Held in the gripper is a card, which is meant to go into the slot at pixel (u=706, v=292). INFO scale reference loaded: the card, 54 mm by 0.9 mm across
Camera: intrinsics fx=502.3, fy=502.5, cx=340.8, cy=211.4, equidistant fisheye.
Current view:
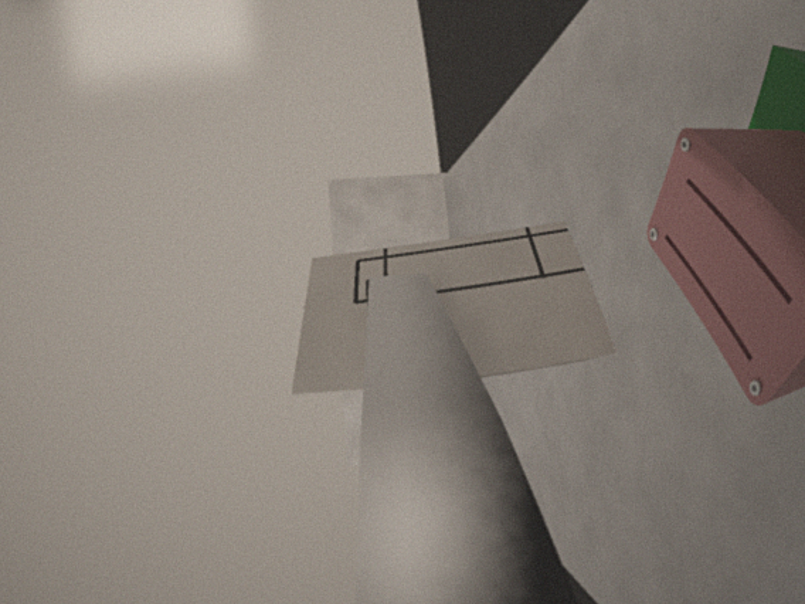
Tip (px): (588, 279)
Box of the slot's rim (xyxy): [665, 234, 752, 361]
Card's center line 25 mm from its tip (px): (507, 293)
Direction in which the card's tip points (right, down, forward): [0.97, -0.15, -0.19]
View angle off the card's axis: 74°
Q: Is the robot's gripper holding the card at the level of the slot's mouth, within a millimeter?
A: No
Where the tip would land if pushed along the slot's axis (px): (689, 265)
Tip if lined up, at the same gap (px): (604, 310)
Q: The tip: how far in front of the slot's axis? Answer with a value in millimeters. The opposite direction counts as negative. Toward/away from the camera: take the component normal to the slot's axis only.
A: -7.4
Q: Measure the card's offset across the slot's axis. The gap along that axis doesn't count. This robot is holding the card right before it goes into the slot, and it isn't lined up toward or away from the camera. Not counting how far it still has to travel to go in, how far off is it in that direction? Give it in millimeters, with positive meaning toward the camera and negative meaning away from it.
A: -7.4 mm
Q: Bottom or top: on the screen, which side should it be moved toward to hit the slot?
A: bottom
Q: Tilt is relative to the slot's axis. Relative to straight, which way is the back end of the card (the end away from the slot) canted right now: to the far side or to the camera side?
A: Far side
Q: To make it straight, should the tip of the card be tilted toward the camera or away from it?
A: The tip should be tilted 13° away from the camera.
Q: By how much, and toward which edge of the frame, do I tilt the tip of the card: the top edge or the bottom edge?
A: 2° toward the bottom edge
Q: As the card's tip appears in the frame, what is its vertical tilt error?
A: Tip tilted up
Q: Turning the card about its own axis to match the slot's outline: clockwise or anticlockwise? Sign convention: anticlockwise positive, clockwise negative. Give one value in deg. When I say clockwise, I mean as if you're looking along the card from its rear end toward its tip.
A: 0
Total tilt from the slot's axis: 13°
